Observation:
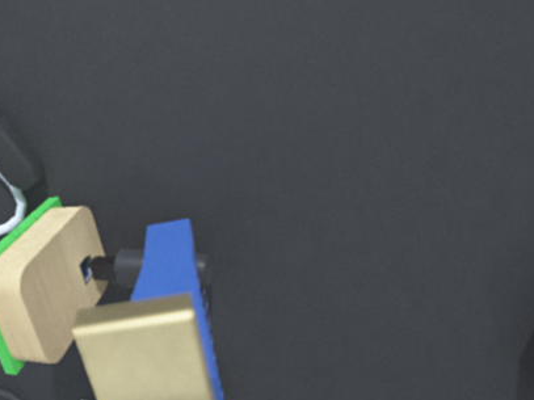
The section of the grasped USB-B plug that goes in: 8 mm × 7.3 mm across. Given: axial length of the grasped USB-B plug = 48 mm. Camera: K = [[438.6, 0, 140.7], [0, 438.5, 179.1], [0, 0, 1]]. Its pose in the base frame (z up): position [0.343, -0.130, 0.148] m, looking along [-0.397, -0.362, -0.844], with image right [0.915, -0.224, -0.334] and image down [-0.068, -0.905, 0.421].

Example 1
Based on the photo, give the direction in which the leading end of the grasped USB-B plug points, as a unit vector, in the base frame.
[-1.00, 0.04, 0.02]
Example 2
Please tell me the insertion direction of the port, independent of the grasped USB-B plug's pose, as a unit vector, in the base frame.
[-1.00, 0.00, 0.00]
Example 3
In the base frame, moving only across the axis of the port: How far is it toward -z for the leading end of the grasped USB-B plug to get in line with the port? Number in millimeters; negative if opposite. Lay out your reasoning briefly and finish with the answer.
Move toward the bottom of the picture ≈ 0.8 mm, along [0.00, -0.81, 0.58]
Move further from the camera ≈ -1.2 mm, along [0.00, -0.58, -0.81]
z: 0.8 × 0.58 + -1.2 × -0.81 = 1.4 mm
So: -1.4
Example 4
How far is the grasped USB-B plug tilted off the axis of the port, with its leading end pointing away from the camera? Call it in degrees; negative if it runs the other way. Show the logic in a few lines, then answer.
Leading end at (94, 266)
30 mm back along its center line: (163, 269)
If it were straight, that would be at (162, 267)
The difference has a component of 1.2 px further from the camera
At about 0.92 px/mm, that's 1.2 / 0.92 = 1.3 mm
Its rear end leans asin(1.3 / 30) = 2° that way, so its leading end points nearer to the camera
So: -2
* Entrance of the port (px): (87, 268)
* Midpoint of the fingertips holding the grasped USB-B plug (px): (177, 264)
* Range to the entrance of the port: 18.6 cm
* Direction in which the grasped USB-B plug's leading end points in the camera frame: [-0.93, 0.04, 0.36]
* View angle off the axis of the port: 59°
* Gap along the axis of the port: 2.5 mm
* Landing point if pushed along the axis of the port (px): (89, 266)
